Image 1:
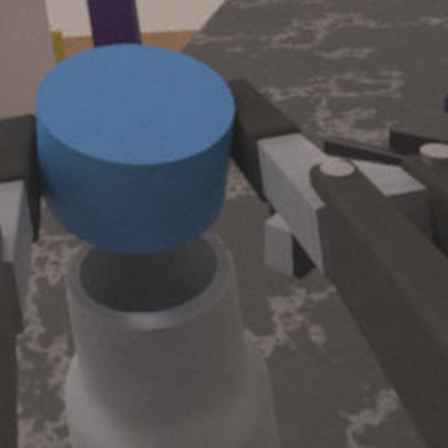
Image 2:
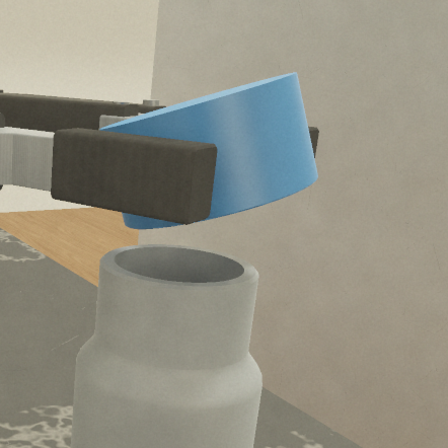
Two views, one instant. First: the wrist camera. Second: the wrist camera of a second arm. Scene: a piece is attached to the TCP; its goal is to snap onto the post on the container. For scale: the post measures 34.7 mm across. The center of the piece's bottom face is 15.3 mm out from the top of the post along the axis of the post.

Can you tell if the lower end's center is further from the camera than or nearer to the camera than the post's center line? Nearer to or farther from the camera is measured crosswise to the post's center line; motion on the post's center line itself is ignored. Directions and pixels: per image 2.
Nearer

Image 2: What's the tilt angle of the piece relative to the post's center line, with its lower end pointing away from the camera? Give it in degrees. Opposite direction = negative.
-1.5

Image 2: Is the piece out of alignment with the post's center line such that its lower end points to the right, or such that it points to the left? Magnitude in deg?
19.0° right
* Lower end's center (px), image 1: (131,176)
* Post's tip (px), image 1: (147,264)
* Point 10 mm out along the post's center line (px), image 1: (140,217)
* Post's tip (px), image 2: (178,263)
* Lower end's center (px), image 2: (217,200)
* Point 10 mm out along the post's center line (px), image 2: (182,219)
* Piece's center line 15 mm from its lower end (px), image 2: (201,130)
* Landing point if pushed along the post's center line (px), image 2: (209,270)
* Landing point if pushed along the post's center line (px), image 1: (142,242)
